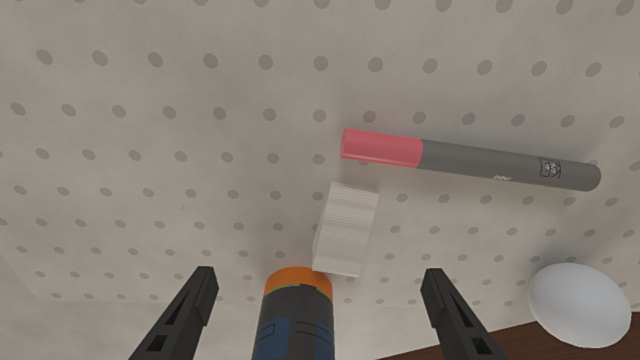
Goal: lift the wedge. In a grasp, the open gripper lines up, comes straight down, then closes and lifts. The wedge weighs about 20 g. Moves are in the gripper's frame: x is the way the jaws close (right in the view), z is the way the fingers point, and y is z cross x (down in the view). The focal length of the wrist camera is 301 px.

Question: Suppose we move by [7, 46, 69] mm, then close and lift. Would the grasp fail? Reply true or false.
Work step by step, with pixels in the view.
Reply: Open fingertips: [272, 236] and [388, 237]
Their height above the table: 12 mm
Way in: clear.
The fingers overlap it by 9 mm from their tips.
Width at the pads: 31 mm
Once gripped, the pads press on it about 5° from head-on.
Weight: about 20 g
Center of mass: [341, 234], 1 mm horizontally from the middle of where it's gripped
The pads can hold that.
Answer: false

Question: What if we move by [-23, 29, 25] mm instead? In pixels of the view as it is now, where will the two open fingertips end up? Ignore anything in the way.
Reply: [194, 274] and [347, 276]

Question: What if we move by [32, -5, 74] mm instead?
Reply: [311, 162] and [444, 163]
